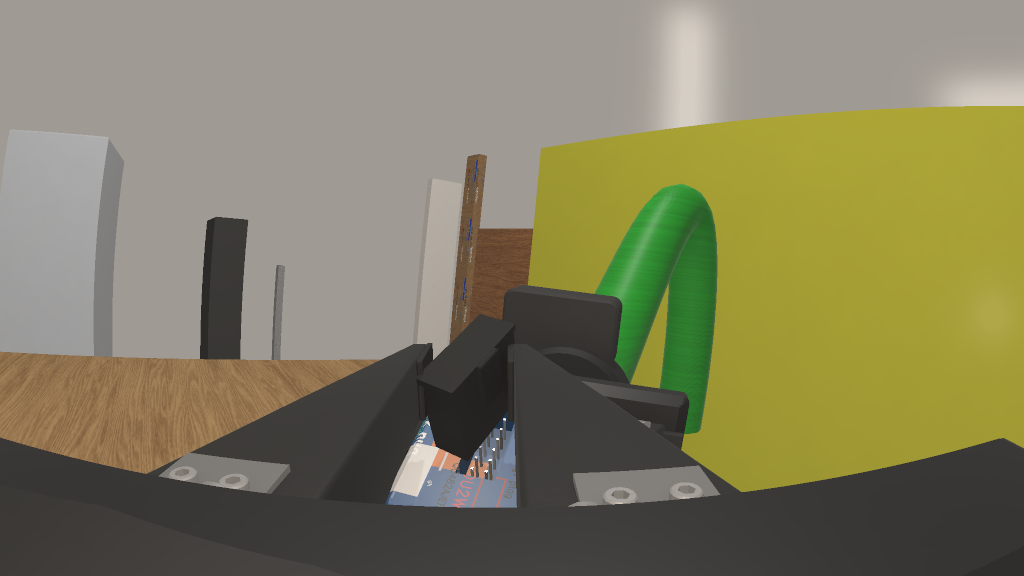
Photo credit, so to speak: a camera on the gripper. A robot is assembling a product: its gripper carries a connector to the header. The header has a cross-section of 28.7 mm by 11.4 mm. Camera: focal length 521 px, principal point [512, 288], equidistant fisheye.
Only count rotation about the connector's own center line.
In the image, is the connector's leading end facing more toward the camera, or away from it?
away
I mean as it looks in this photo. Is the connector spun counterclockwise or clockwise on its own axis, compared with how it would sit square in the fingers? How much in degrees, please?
clockwise, 31°
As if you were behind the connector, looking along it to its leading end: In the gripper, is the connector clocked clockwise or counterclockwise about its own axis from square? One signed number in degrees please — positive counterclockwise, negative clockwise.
-31
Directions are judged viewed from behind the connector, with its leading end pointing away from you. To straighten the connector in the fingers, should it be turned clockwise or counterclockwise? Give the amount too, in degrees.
counterclockwise, 31°
